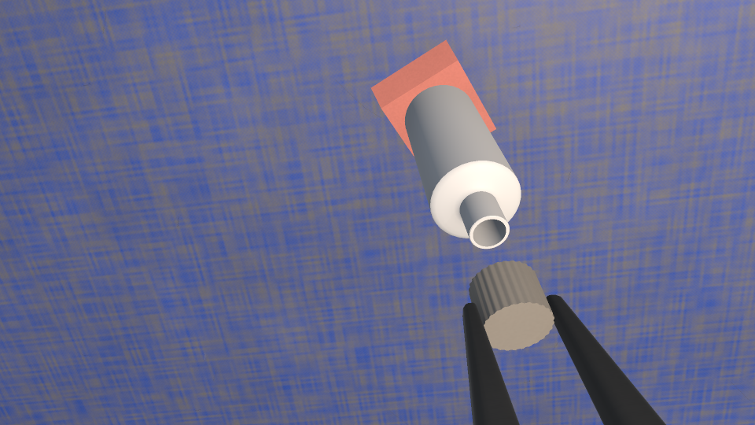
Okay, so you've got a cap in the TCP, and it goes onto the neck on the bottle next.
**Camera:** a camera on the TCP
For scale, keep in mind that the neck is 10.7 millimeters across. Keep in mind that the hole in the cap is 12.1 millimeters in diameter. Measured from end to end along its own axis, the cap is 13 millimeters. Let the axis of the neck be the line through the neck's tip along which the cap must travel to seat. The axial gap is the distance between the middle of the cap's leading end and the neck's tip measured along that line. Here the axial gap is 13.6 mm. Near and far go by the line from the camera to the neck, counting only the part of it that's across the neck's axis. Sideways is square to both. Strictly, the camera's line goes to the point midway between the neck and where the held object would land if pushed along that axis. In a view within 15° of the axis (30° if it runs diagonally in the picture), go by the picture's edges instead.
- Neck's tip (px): (489, 233)
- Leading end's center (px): (502, 285)
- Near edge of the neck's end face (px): (483, 218)
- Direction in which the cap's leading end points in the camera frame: [-0.09, -0.63, 0.77]
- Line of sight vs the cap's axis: 49 degrees
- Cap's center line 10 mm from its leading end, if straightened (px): (514, 314)
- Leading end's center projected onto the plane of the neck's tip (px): (488, 251)
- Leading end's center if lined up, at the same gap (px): (504, 266)

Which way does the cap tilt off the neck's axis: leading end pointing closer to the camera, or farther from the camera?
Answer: Closer

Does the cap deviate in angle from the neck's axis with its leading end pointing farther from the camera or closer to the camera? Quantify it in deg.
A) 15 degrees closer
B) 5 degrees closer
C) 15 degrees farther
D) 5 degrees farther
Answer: B

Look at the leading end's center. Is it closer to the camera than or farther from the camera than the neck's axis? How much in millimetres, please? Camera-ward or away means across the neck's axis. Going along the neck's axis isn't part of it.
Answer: 5.6 mm farther

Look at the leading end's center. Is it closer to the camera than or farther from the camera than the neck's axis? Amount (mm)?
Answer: 5.6 mm farther

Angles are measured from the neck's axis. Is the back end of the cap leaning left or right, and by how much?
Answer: Left, 2°
